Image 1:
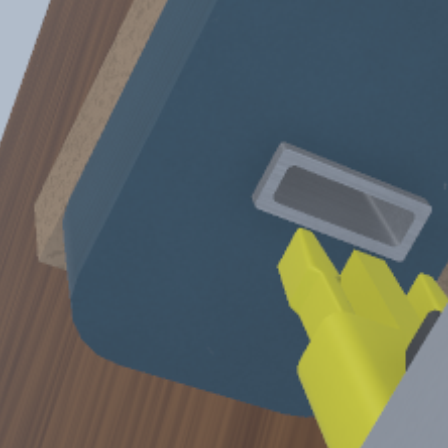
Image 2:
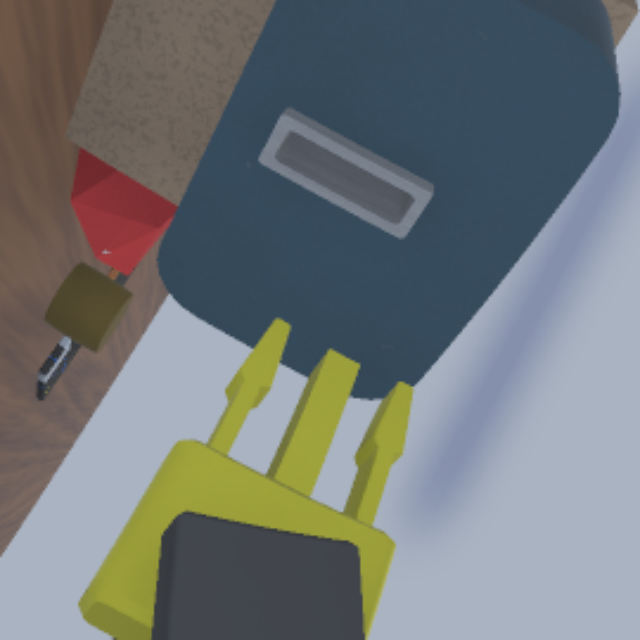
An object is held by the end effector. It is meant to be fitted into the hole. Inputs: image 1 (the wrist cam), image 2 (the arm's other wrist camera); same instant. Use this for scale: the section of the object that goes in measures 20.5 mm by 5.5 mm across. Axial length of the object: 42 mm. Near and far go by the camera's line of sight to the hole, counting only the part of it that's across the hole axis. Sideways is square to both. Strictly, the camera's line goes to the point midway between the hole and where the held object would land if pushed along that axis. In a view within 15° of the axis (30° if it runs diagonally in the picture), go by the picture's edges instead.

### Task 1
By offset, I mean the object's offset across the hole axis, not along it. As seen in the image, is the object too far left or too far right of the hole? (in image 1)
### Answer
Too far left
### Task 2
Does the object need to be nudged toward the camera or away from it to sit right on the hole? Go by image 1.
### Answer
Away from it
